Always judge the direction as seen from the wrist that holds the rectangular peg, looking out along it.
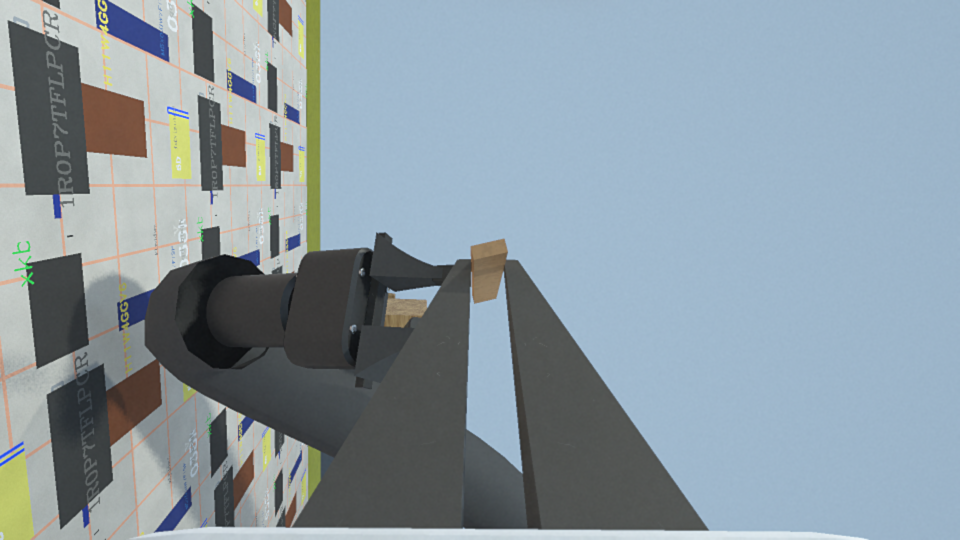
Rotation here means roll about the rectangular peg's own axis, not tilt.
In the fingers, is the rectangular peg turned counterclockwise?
yes

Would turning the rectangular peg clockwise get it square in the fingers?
yes
